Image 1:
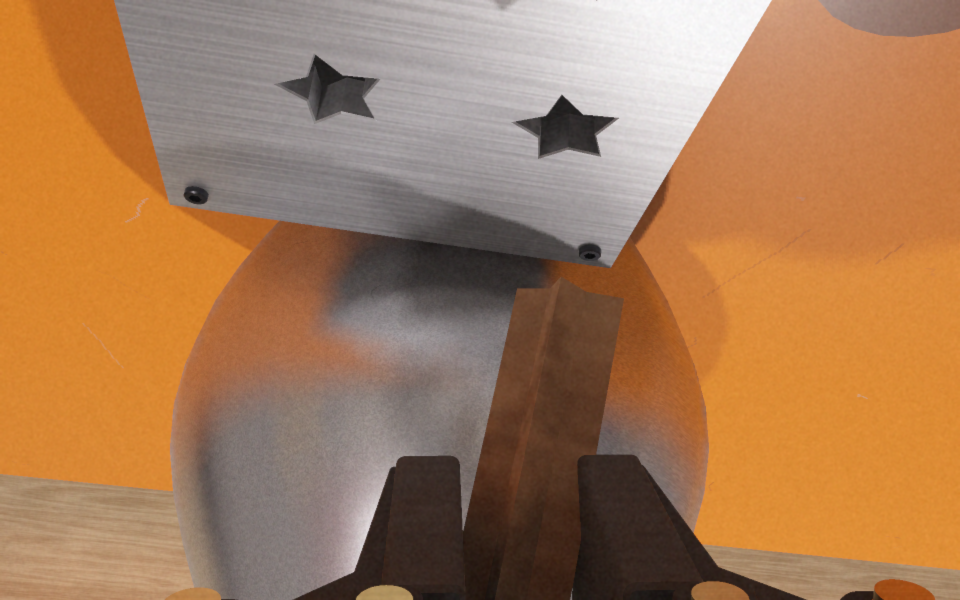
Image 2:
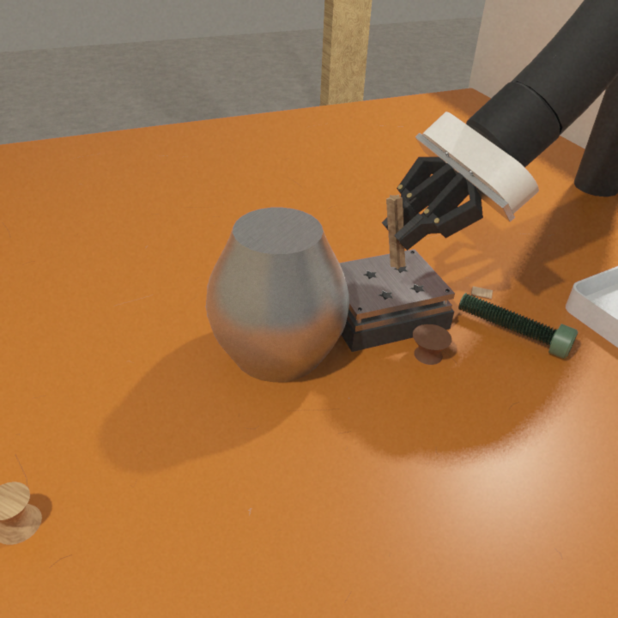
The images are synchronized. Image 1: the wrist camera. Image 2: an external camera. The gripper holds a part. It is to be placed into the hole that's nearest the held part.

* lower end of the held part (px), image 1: [573, 300]
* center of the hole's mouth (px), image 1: [566, 131]
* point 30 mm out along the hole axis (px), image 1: [559, 306]
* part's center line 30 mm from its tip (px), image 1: [526, 534]
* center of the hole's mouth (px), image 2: [386, 295]
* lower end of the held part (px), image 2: [398, 265]
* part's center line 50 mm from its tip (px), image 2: [395, 217]
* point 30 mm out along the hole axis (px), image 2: [389, 269]
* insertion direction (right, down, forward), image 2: [-0.03, 0.78, 0.62]
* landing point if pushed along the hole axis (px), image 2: [393, 293]
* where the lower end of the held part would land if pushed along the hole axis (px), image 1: [579, 96]

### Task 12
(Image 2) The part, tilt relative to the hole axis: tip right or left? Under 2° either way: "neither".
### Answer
right

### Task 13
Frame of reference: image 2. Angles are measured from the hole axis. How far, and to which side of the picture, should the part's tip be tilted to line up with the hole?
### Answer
10° to the left

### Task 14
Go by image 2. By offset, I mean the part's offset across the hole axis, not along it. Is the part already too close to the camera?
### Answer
No

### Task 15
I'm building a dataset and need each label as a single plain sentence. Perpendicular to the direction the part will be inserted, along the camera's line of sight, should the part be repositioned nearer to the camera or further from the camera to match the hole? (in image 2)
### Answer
It should be repositioned nearer to the camera.

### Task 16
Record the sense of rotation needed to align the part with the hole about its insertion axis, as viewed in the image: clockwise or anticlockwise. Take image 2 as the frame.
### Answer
clockwise

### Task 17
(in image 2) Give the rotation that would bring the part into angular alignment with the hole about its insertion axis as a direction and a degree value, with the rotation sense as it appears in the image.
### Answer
clockwise 7 deg

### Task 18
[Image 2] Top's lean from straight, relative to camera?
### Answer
2° away from the camera.

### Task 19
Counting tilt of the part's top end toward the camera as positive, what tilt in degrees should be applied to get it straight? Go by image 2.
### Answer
2°

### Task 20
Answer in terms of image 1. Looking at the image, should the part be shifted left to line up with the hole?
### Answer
Yes

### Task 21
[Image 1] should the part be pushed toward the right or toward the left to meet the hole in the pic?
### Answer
toward the left

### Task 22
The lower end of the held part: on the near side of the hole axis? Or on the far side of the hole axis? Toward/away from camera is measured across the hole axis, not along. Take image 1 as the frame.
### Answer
near side

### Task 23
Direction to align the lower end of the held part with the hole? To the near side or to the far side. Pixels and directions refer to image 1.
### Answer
far side
